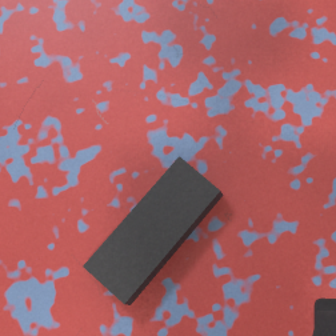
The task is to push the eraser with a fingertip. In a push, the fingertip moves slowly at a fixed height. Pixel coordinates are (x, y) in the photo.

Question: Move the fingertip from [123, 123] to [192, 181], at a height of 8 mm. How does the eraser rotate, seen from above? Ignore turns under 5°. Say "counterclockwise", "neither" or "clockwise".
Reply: clockwise
